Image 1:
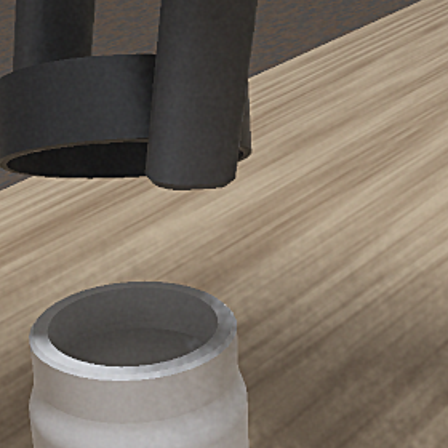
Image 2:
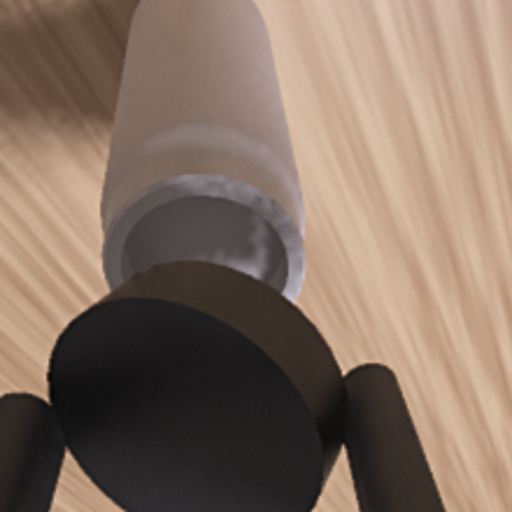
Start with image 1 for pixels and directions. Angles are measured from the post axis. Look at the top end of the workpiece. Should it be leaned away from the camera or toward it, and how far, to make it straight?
Toward the camera, 28 degrees
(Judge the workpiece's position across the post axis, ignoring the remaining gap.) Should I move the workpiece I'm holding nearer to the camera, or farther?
I should move it farther.
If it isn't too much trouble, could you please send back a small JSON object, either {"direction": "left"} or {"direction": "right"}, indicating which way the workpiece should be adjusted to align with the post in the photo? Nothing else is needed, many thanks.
{"direction": "left"}
